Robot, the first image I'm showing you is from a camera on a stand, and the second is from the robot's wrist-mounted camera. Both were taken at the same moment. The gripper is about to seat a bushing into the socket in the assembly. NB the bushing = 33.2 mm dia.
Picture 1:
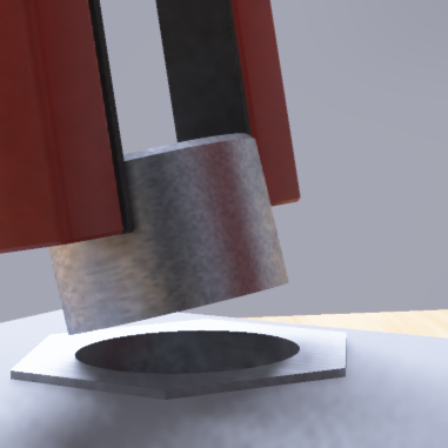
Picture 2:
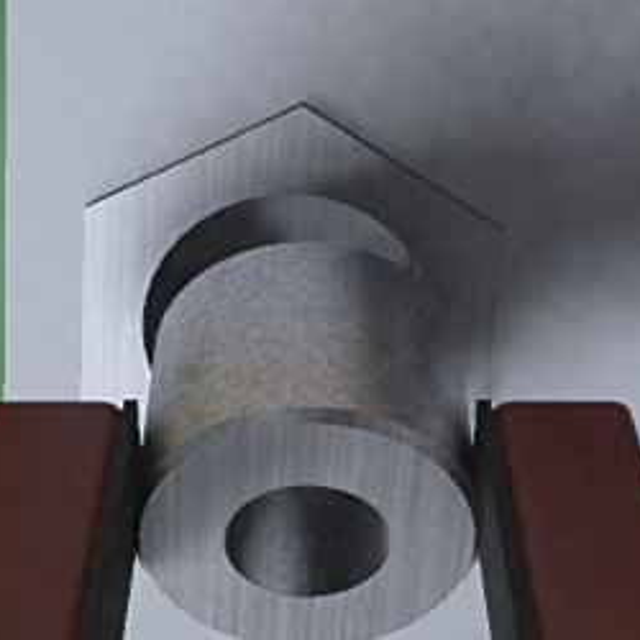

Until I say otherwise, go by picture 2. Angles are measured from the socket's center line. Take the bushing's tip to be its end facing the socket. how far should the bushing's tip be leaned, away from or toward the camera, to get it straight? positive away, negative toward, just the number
+14°
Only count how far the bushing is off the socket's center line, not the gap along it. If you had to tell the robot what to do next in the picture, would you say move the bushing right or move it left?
I'd say move it left.
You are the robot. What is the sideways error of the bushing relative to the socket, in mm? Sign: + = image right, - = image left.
+2.1 mm
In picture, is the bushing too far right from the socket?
Yes
